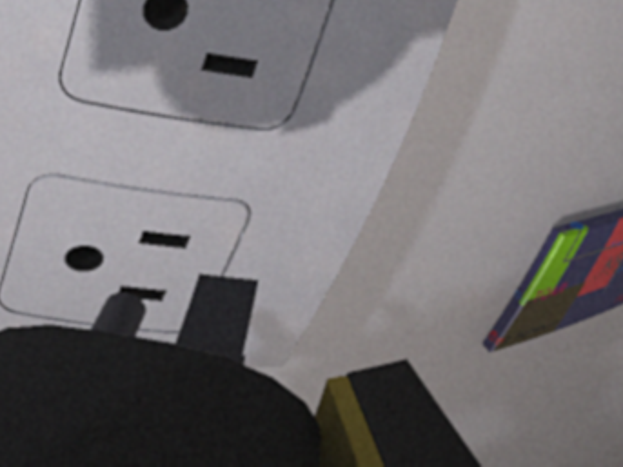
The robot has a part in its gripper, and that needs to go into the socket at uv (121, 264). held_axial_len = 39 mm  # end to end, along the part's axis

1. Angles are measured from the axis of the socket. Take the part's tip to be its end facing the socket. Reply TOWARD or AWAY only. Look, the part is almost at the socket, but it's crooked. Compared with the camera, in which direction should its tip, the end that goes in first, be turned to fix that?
TOWARD
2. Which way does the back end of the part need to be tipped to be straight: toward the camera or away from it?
The back end needs to be tipped away from the camera.
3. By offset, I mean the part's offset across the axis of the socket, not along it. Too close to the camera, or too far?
Too close.
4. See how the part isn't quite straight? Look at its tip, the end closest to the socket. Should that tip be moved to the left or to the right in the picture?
Left
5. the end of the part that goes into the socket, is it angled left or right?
right
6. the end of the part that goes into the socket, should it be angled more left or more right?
left
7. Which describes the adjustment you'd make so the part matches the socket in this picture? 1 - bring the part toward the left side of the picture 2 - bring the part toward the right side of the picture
1
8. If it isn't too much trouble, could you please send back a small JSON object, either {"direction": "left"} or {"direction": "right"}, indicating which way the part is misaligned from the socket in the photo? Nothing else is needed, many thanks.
{"direction": "right"}
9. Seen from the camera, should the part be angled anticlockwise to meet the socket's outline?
No
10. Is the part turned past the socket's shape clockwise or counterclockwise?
counterclockwise
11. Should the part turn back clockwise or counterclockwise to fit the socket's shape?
clockwise
